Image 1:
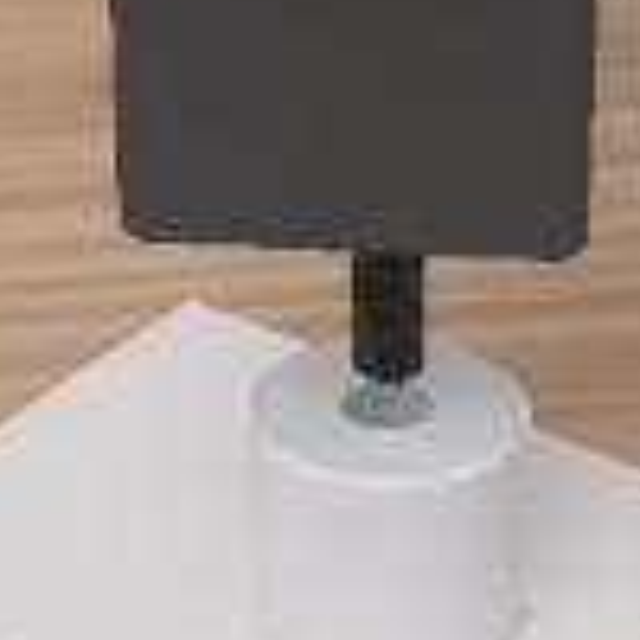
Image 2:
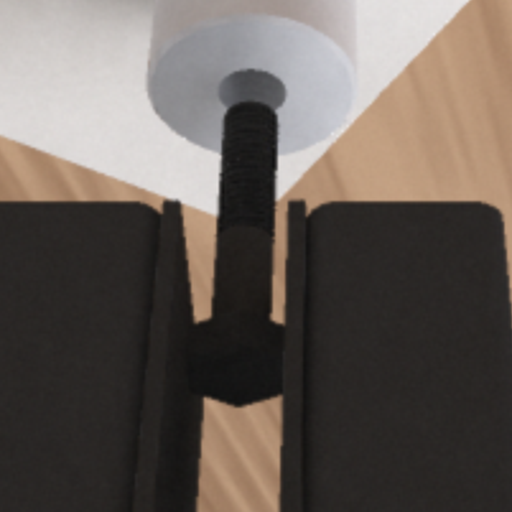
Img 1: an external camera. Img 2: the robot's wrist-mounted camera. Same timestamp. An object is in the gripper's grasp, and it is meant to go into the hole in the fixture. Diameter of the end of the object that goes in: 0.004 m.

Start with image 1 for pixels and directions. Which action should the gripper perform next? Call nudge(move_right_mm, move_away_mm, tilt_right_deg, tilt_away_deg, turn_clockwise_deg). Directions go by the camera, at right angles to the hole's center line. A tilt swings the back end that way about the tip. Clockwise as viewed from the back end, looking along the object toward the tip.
nudge(-0.1, 0.0, 0, 0, 0)
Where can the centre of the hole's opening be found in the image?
(387, 405)
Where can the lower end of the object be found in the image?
(388, 366)
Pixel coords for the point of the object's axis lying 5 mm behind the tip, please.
(388, 283)
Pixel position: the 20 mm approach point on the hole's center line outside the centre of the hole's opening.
(387, 68)
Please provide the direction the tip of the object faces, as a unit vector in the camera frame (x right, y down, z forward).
[-0.07, 0.79, 0.61]
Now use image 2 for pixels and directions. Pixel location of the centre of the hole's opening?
(252, 93)
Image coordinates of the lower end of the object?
(251, 118)
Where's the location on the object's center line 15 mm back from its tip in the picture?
(242, 292)
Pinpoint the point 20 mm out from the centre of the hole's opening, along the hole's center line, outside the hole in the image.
(240, 325)
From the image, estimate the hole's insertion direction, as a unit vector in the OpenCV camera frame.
[0.00, -0.72, 0.70]
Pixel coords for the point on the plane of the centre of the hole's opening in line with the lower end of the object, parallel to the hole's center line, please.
(252, 92)
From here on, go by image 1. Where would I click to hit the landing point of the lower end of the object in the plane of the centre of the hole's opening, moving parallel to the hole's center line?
(388, 406)
